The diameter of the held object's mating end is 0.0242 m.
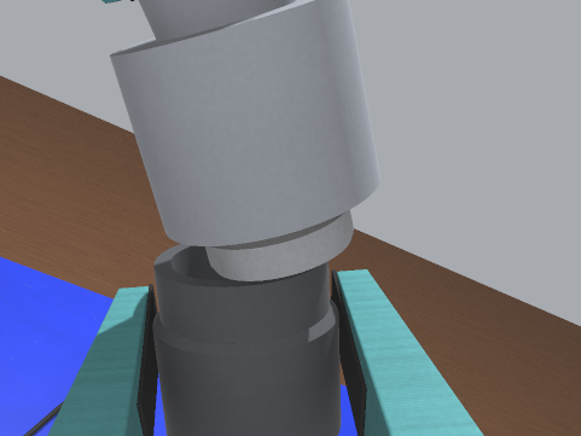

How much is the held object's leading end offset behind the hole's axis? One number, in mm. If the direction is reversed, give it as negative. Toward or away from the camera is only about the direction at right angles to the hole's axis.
-5.0

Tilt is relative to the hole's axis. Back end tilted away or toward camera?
toward

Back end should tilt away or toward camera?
away

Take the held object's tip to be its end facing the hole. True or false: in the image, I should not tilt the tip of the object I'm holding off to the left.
False
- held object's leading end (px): (281, 249)
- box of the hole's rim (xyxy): [170, 235, 311, 280]
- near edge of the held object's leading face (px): (286, 276)
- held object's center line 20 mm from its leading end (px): (252, 131)
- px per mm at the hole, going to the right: 5.8
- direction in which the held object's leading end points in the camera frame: [0.26, 0.88, 0.40]
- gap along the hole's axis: 2.3 mm
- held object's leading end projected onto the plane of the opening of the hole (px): (282, 262)
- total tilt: 11°
